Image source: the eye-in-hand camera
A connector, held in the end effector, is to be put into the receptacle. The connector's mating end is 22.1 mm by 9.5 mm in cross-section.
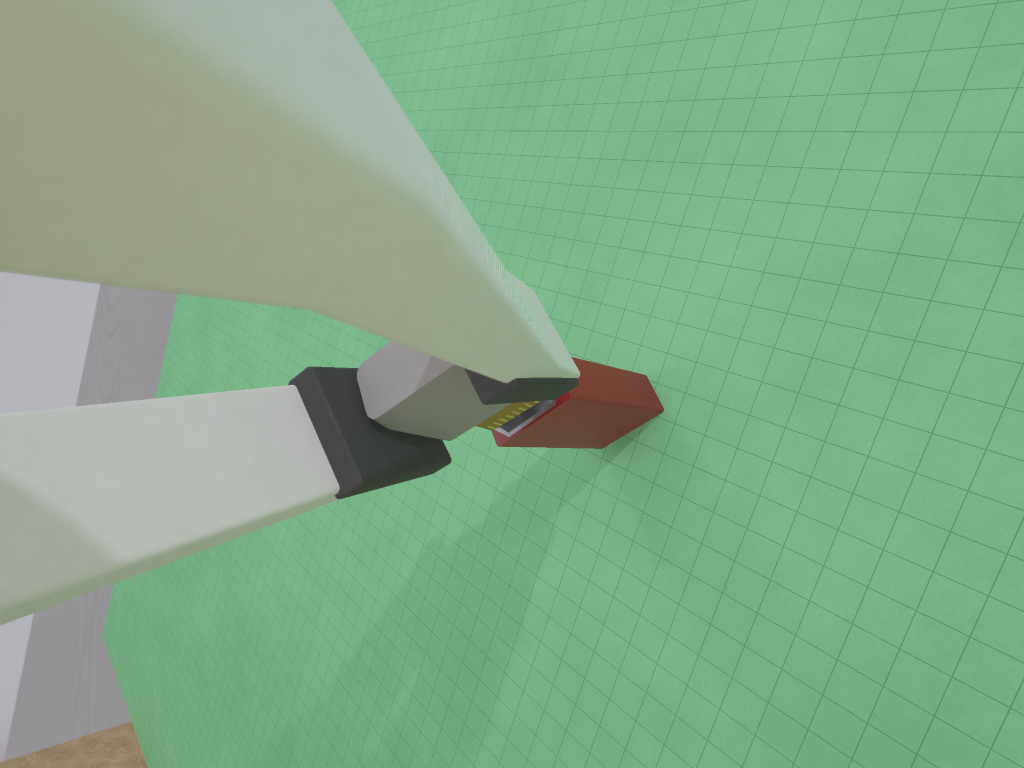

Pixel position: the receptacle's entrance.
(523, 400)
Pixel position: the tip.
(511, 399)
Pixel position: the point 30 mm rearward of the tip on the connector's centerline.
(435, 372)
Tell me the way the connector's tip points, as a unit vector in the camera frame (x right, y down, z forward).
[0.52, 0.21, 0.83]
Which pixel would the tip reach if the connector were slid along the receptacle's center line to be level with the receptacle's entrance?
(522, 401)
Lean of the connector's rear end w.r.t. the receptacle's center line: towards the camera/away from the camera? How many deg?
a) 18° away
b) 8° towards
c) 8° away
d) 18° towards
b
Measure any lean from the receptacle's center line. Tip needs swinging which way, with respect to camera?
Toward the camera.
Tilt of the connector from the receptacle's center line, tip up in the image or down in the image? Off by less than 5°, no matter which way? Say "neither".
Down
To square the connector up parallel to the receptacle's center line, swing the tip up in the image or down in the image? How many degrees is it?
Up, 7°
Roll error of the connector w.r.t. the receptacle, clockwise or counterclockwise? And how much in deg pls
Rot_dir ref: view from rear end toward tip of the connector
Counterclockwise, 1°
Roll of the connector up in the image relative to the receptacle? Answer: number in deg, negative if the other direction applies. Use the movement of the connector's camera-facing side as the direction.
+1
